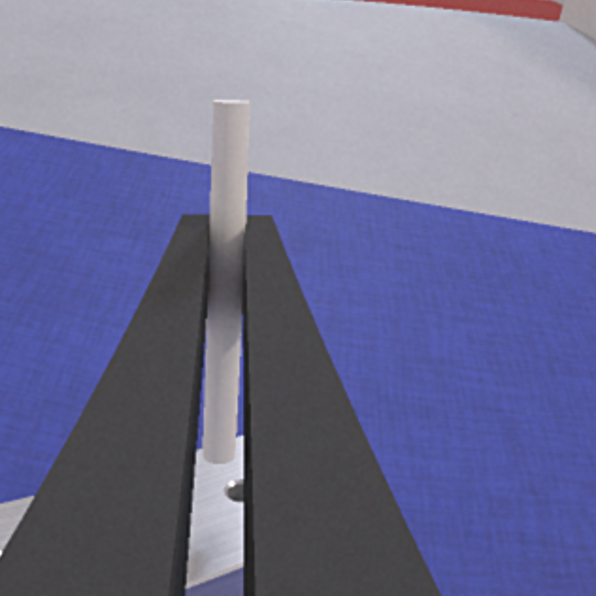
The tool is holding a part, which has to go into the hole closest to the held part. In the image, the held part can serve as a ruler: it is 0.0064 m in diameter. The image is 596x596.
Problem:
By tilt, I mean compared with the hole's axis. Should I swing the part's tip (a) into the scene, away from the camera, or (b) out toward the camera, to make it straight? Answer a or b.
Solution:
a
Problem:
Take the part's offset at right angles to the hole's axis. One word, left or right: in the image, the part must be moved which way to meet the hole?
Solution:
right
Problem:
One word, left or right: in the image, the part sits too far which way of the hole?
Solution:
left
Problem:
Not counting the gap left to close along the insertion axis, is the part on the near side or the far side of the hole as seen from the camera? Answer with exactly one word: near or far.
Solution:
near
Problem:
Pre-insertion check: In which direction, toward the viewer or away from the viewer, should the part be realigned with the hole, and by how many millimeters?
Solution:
Away from the viewer, 5 mm
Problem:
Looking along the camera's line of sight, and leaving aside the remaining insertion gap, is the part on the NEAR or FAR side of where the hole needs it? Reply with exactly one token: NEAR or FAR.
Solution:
NEAR
